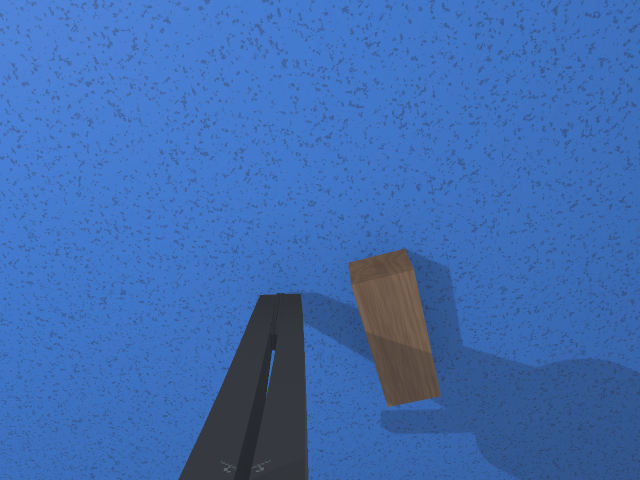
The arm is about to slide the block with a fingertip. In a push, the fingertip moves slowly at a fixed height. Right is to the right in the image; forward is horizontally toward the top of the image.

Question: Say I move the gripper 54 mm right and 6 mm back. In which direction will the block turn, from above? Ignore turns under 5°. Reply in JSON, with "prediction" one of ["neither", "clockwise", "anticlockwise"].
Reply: {"prediction": "clockwise"}

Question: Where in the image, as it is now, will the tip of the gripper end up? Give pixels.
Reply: (422, 313)

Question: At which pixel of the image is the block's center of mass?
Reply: (395, 331)
